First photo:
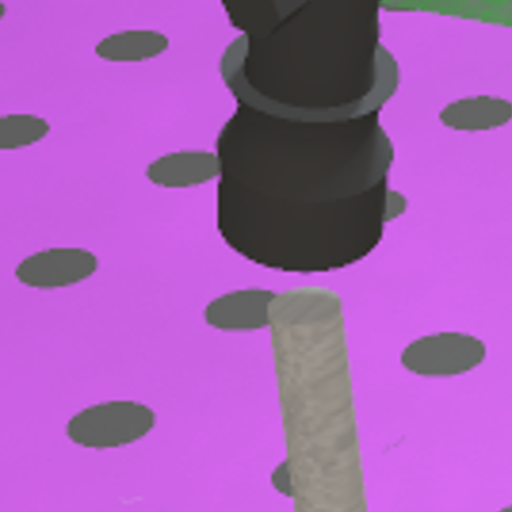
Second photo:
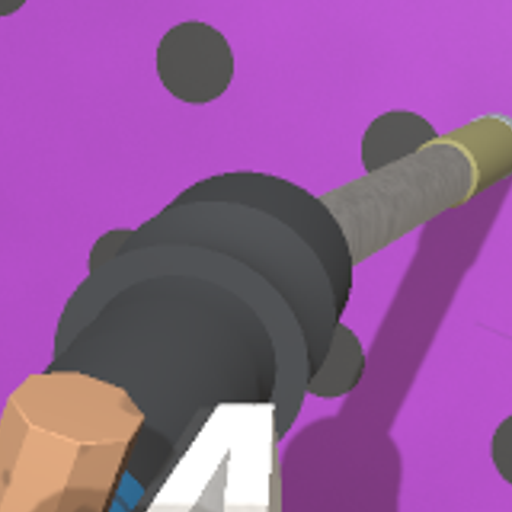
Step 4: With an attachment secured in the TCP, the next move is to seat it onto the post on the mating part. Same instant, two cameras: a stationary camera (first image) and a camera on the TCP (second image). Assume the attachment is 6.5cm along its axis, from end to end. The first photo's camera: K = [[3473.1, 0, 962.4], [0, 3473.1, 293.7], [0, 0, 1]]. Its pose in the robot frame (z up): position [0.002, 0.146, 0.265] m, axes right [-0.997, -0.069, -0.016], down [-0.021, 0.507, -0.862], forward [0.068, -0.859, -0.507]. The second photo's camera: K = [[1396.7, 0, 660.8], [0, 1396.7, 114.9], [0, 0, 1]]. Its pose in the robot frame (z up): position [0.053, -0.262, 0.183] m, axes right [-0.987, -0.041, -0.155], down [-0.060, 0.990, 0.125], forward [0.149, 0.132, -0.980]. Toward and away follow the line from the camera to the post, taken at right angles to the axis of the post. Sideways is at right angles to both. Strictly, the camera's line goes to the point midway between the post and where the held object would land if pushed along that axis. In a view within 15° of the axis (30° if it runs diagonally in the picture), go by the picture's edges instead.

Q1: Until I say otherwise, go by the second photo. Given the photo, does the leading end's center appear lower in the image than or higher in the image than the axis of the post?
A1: Higher
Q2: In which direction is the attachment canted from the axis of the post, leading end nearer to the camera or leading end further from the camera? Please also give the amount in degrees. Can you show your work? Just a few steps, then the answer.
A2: Leading end at (251, 267)
30 mm back along its center line: (156, 397)
If it were straight, that would be at (85, 354)
The difference has a component of 35.8 px nearer to the camera
At about 11.15 px/mm, that's 35.8 / 11.15 = 3.2 mm
Its back end leans asin(3.2 / 30) = 6° that way, so its leading end points further from the camera
=> Further, 6 deg
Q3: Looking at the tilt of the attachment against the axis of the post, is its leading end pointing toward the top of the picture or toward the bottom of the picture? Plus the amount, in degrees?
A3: Up, 11 deg
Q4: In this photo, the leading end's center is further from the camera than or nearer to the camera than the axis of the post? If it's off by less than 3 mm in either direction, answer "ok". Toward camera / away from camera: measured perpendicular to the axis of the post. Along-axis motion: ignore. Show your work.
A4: The second photo: leading end at (251, 267), post at (292, 255)
The first photo: leading end at (300, 223), post at (304, 305)
Let g be the gap along the axis, d the offset away from the second photo's camera, and s the offset downward in the second photo
s ≈ -0.8 mm
In the second photo it looks 4.1 mm out along the axis: 0.45 g + 0.89 d + 0.01 s = 4.1
In the first photo it looks 10.3 mm out along the axis: 0.87 g - 0.12 d - 0.48 s = 10.3
Solving: g = 11.2 mm, d = -1.1 mm
=> ok
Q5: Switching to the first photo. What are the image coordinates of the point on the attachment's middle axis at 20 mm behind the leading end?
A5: (309, 92)
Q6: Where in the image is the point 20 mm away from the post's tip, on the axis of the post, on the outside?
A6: (285, 166)
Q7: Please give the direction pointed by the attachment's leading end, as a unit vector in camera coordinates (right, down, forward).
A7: [-0.17, 0.78, 0.60]
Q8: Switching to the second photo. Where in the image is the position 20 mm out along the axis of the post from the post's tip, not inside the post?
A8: (205, 301)
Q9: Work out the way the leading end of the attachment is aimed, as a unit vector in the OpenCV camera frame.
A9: [-0.03, -0.24, 0.97]
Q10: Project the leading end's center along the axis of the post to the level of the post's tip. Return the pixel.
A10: (296, 244)
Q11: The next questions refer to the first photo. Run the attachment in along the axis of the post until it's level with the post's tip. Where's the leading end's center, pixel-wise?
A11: (310, 300)
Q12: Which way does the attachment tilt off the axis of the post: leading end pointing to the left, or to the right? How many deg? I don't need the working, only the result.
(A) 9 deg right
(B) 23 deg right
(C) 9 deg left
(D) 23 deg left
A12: C
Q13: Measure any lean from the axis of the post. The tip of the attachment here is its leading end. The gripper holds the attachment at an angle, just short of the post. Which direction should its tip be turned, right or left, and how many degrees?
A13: Right, 9 degrees
